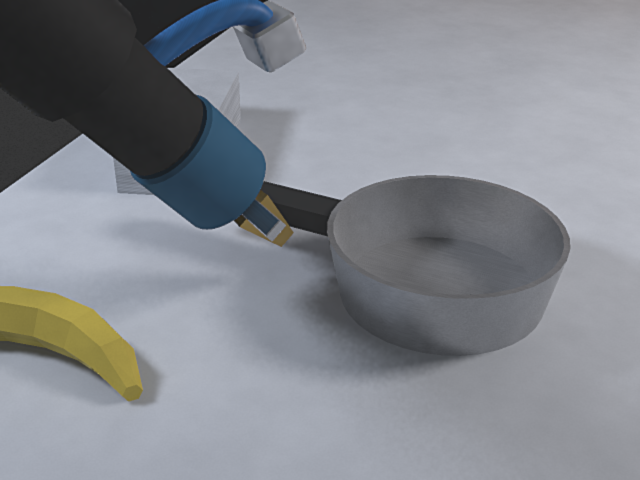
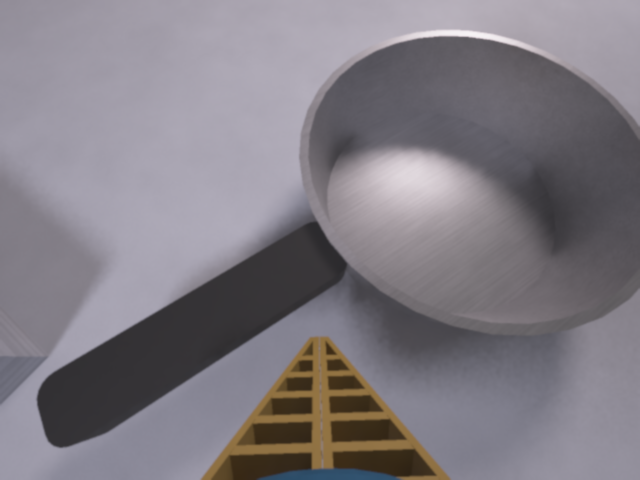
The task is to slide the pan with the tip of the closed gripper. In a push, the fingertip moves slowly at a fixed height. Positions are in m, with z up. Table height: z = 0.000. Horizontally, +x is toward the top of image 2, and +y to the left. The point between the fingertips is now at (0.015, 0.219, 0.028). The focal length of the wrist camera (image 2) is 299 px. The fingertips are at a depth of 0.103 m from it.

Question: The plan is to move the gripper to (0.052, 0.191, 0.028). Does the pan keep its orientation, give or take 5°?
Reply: Yes
